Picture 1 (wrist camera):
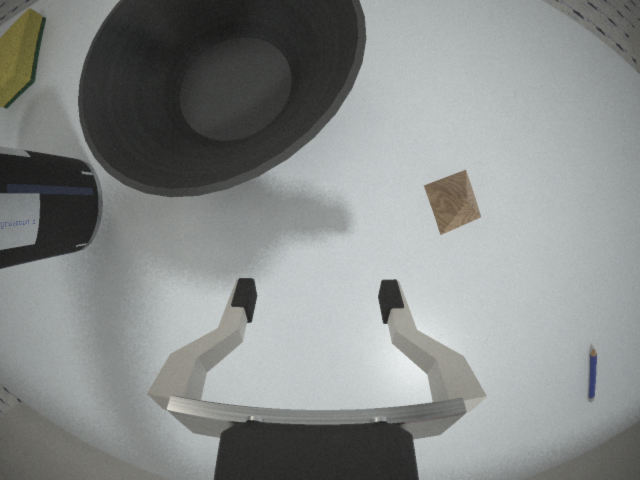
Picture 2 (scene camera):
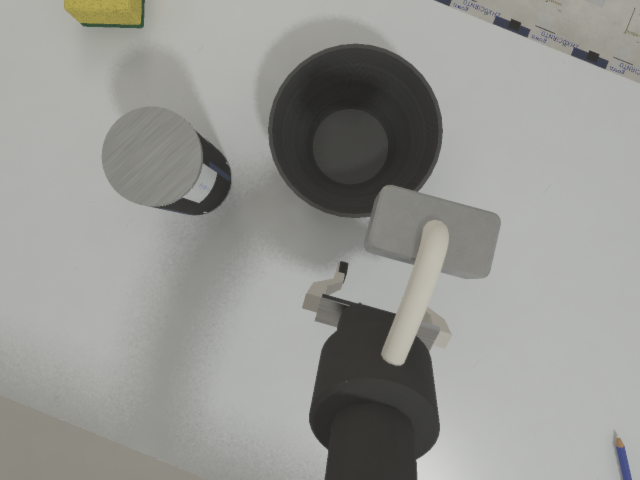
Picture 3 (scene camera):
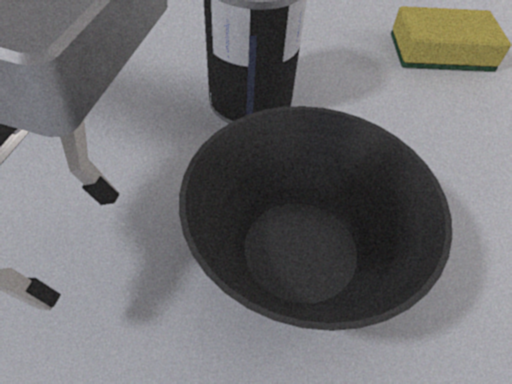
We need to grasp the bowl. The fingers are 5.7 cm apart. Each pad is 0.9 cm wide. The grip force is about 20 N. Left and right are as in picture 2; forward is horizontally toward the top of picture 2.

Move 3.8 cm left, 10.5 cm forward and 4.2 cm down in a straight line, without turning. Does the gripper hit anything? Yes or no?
Yes
